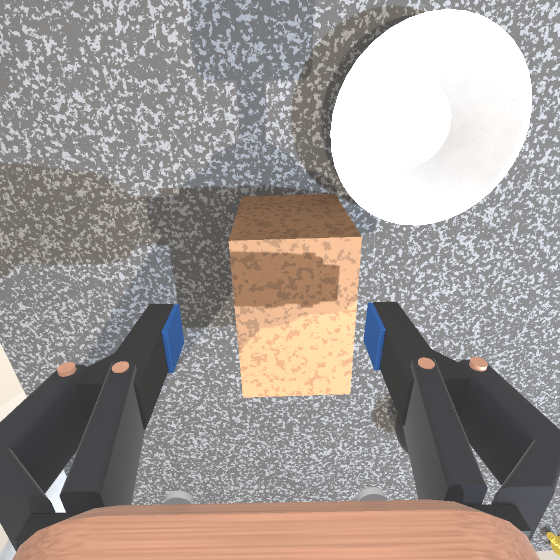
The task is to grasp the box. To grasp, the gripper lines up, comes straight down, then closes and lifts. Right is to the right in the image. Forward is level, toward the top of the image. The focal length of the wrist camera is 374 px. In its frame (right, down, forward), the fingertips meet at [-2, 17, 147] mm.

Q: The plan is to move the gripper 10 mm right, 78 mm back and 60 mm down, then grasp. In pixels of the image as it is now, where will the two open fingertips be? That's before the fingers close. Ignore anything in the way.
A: [233, 376] and [348, 374]

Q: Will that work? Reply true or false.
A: false
